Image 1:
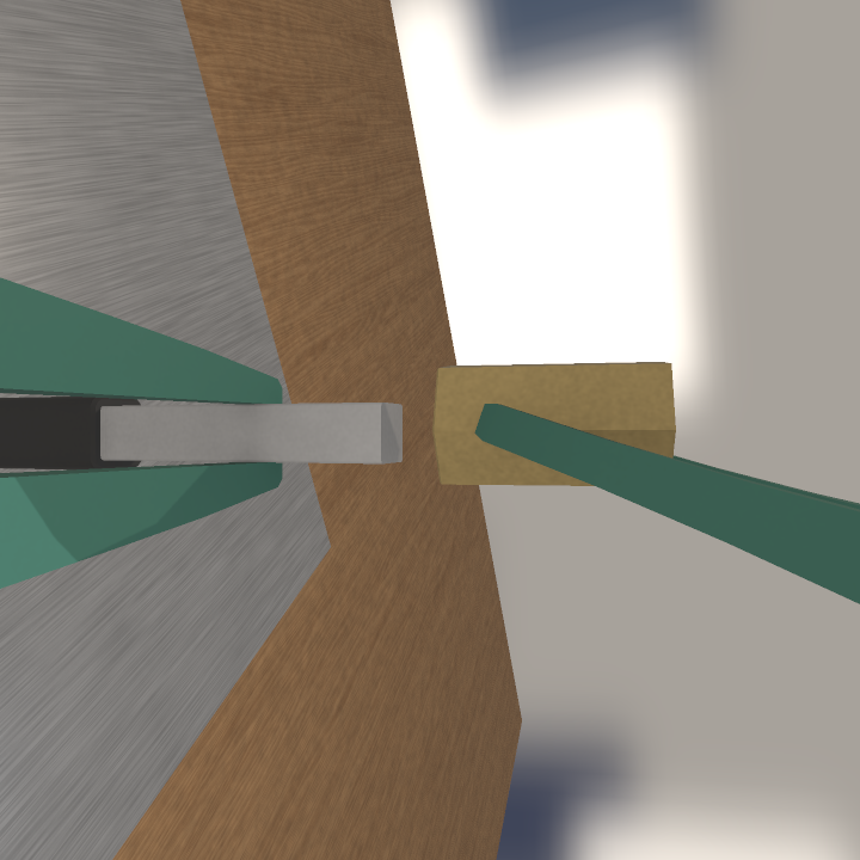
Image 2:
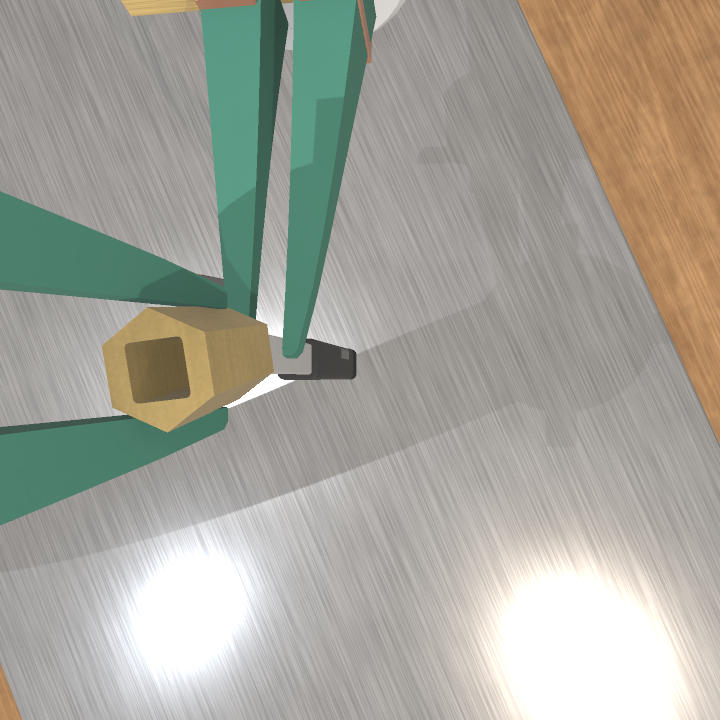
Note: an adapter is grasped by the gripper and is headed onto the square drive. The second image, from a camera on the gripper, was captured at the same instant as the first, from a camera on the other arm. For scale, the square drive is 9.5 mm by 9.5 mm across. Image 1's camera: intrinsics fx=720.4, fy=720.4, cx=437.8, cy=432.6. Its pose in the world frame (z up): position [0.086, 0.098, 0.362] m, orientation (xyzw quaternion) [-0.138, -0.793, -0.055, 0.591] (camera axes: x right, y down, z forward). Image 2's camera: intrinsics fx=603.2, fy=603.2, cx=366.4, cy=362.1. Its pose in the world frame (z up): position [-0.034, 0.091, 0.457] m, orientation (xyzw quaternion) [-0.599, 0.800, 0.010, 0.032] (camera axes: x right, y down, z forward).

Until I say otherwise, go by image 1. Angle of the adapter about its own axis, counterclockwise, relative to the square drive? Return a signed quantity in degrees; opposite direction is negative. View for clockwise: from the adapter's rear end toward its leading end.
7
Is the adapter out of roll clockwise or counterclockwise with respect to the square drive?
Counterclockwise
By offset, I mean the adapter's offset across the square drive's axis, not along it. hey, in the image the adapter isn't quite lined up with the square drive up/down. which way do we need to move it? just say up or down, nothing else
down
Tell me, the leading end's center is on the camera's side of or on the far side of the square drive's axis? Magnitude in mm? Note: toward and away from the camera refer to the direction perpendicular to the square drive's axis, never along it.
0.5 mm to the far side
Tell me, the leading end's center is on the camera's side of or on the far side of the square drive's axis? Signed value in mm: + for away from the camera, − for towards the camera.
0.5
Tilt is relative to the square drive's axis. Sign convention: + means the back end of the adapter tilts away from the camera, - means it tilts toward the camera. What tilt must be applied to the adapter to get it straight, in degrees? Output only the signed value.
-7
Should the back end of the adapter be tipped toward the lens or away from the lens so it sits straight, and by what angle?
Toward the lens, 7°
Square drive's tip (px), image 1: [392, 433]
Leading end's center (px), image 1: [443, 423]
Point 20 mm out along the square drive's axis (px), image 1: [516, 433]
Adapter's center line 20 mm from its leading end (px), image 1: [573, 422]
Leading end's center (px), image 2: [231, 353]
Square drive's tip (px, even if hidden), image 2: [238, 352]
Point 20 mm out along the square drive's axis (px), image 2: [202, 348]
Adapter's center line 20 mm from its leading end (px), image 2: [192, 362]
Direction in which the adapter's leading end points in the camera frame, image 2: [0.13, -0.10, 0.99]
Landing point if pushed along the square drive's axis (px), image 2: [245, 354]
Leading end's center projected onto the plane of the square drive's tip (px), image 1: [393, 423]
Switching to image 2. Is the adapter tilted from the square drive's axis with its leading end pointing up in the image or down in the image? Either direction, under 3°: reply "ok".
Up
